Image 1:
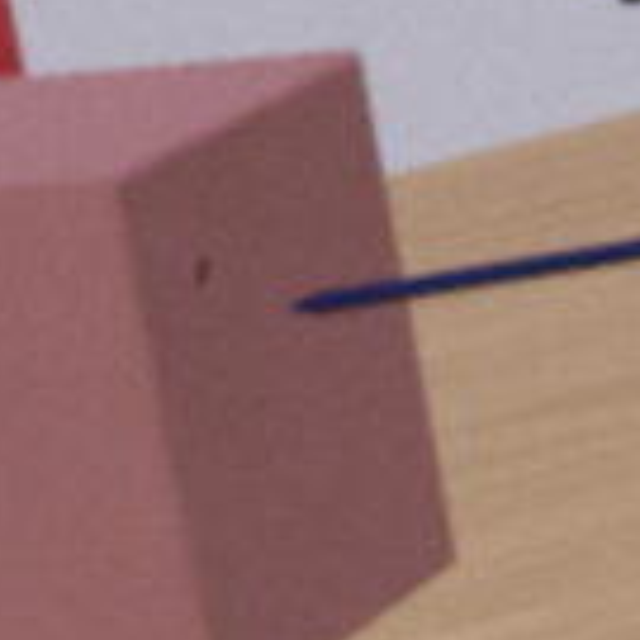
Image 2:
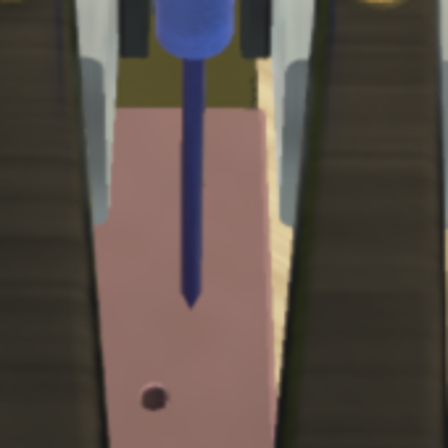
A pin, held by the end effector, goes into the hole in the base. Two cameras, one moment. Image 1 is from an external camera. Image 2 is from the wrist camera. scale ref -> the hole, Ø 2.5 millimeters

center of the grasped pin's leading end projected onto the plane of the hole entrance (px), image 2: (190, 373)
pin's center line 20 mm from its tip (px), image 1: (501, 272)
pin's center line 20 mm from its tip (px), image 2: (192, 170)
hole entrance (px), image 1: (205, 273)
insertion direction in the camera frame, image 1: [-0.89, 0.01, 0.46]
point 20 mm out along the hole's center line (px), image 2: (153, 248)

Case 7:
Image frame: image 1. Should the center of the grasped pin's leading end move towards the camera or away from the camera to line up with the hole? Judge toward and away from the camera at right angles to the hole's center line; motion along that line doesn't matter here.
away

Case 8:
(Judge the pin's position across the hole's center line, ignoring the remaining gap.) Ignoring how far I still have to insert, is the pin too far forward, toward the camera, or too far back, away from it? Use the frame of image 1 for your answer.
It's too far forward.
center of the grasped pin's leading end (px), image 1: (288, 308)
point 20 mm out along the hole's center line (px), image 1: (418, 260)
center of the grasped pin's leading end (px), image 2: (190, 308)

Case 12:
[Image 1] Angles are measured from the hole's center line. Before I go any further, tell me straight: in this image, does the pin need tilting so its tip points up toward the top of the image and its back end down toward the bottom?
Yes

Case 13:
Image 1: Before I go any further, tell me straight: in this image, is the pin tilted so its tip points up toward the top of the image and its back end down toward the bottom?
No
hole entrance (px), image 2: (154, 397)

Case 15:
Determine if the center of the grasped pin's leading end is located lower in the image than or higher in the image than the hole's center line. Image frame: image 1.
lower
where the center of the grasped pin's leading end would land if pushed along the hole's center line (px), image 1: (192, 314)

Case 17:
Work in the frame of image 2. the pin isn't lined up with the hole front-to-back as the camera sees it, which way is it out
back, away from the camera

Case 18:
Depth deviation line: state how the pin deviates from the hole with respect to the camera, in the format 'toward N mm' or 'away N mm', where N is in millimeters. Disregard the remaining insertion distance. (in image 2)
away 2.5 mm
